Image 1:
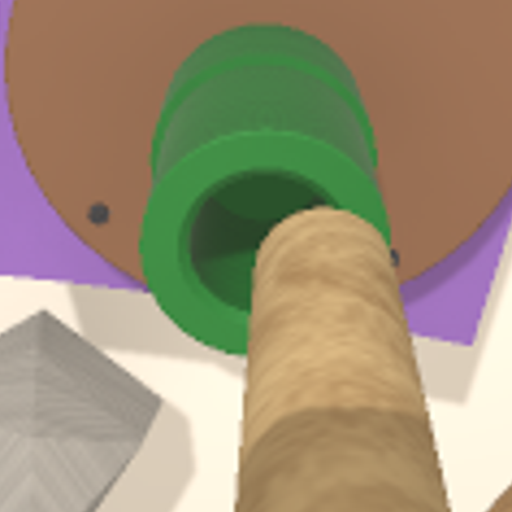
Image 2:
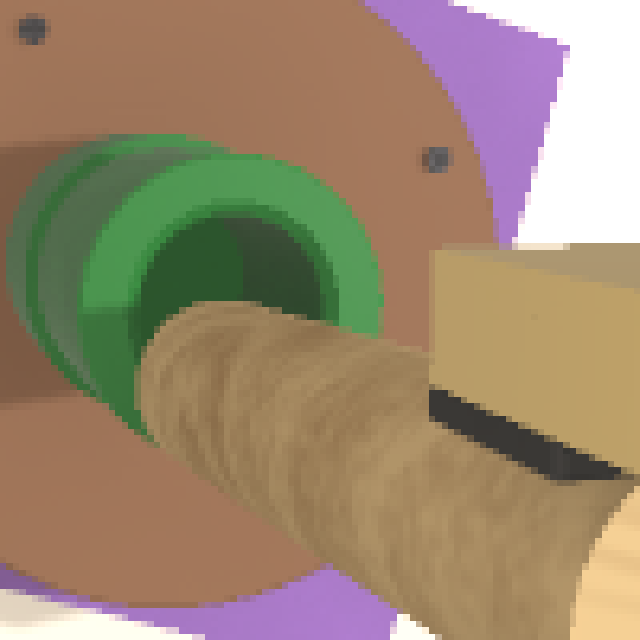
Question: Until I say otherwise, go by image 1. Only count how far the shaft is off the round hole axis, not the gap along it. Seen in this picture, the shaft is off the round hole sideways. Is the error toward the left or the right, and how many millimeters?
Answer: Toward the right, 8.4 mm
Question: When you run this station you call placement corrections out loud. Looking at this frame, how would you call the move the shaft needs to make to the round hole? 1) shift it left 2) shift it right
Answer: 1
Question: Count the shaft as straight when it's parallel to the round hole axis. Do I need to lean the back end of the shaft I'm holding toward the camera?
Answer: No.
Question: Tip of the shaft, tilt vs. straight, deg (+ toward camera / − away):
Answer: -4°
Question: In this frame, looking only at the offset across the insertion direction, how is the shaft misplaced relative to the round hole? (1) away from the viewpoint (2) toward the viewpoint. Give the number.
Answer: 1
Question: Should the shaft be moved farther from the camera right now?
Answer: No
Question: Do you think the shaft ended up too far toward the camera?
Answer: No
